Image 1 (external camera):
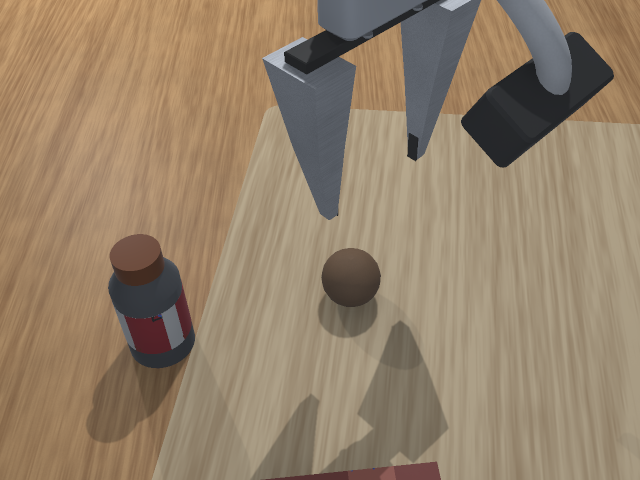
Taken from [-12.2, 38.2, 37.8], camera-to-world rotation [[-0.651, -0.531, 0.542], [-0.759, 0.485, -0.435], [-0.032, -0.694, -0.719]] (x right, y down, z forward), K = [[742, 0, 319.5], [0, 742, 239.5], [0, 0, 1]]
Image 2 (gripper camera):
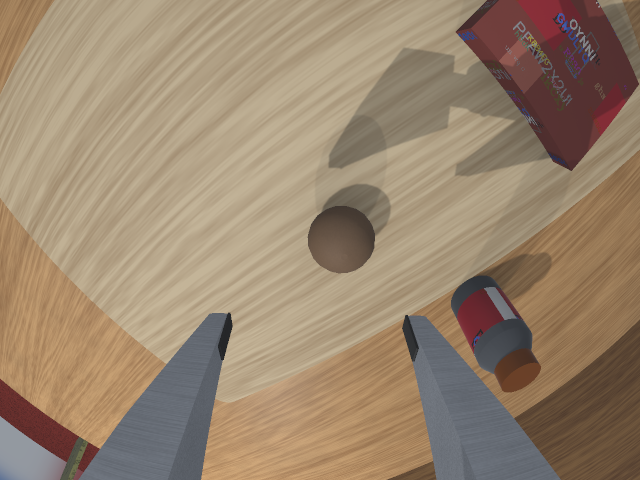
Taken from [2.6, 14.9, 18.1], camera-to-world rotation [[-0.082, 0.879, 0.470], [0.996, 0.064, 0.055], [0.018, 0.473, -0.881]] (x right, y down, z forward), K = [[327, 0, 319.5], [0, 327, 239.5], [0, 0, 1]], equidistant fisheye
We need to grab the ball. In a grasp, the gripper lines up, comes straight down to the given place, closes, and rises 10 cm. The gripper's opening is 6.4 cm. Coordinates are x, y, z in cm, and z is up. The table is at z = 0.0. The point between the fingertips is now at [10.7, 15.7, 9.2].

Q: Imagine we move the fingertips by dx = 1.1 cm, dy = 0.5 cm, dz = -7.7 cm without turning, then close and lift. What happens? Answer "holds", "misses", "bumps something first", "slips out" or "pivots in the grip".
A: holds

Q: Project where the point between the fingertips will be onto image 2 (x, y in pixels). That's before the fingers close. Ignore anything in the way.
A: [323, 246]

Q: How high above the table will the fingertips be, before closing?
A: 1.5 cm

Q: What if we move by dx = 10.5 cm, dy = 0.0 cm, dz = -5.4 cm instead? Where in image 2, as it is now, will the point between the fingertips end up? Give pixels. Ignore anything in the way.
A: [305, 379]

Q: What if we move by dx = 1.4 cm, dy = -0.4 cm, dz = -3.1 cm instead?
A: [306, 299]
